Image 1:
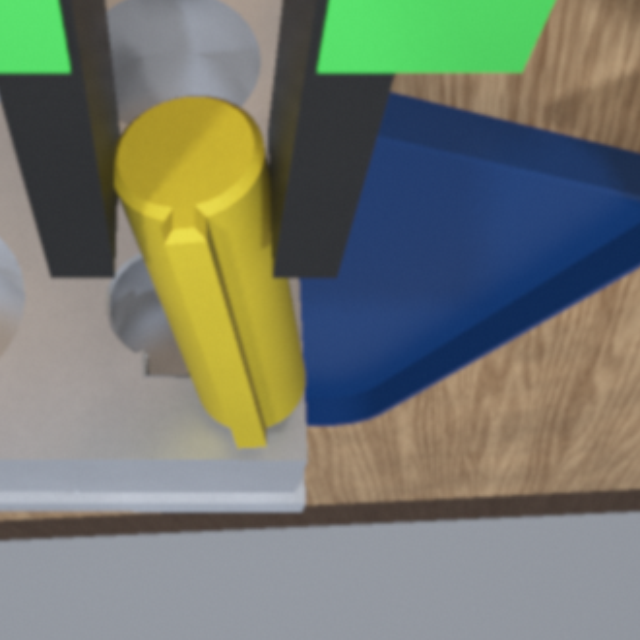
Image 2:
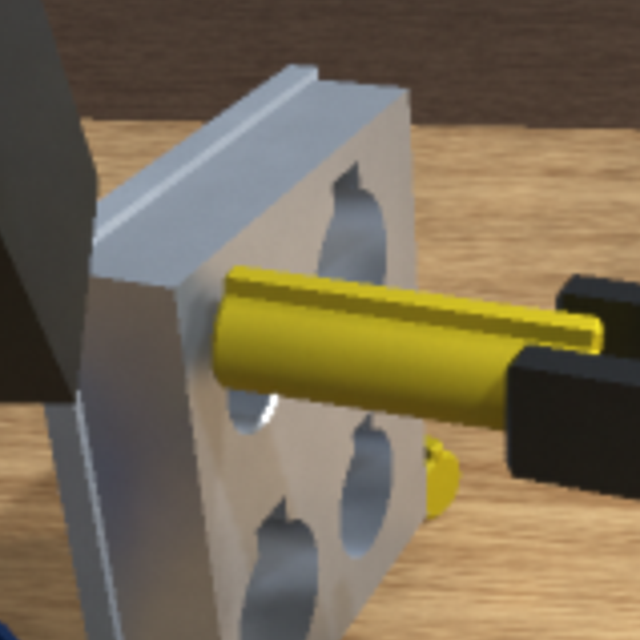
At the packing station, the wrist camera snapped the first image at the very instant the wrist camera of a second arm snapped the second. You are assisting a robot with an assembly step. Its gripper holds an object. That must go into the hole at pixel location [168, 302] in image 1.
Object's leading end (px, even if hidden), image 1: [251, 382]
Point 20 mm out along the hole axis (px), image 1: [167, 254]
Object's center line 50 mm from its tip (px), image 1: [207, 227]
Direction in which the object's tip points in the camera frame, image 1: [0.17, 0.50, 0.85]
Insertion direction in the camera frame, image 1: [-0.01, 0.42, 0.91]
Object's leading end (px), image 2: [225, 333]
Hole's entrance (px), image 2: [256, 374]
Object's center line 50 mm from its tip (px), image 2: [497, 375]
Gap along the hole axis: 3.3 mm
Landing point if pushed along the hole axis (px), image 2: [209, 331]
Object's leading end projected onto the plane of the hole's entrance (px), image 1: [250, 388]

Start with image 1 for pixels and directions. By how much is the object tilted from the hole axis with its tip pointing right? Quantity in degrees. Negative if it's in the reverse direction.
11

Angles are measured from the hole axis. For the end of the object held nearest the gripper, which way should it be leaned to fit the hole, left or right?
right

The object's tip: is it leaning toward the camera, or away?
toward

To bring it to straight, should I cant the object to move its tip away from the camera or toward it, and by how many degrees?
Tip away from the camera, 5°

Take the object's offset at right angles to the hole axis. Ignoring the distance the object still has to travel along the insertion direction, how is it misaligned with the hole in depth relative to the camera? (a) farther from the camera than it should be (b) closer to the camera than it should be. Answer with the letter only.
b

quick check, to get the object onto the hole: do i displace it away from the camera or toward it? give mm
away from the camera, 16.0 mm

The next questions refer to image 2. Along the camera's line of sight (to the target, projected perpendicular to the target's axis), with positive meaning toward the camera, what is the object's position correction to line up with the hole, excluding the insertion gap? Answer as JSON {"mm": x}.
{"mm": -21.8}

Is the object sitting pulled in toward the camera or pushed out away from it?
Pulled in toward the camera, 21.8 mm.
